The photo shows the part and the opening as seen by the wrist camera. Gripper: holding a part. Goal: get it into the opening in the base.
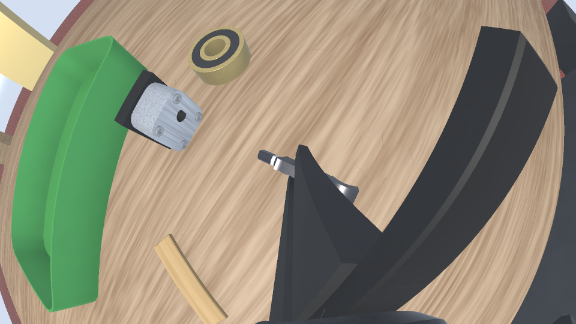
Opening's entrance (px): [181, 115]
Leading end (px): [260, 153]
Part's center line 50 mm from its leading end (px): [349, 192]
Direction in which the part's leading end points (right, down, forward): [-0.89, -0.40, 0.21]
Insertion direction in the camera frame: [-0.89, -0.40, 0.21]

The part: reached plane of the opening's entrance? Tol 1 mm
No
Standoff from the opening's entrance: 52.5 mm
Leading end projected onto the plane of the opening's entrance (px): [189, 121]

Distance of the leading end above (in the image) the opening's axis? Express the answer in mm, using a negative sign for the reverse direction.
-1.2

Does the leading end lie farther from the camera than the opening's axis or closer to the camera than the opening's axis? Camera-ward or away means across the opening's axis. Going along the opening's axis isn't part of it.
Farther

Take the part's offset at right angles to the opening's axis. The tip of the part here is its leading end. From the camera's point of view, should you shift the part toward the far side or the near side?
The near side

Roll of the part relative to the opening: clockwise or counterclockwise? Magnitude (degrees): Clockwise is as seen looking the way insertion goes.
Hard to tell from this view: probably between 13° counterclockwise and 45° counterclockwise. A closer look or another angle would help.
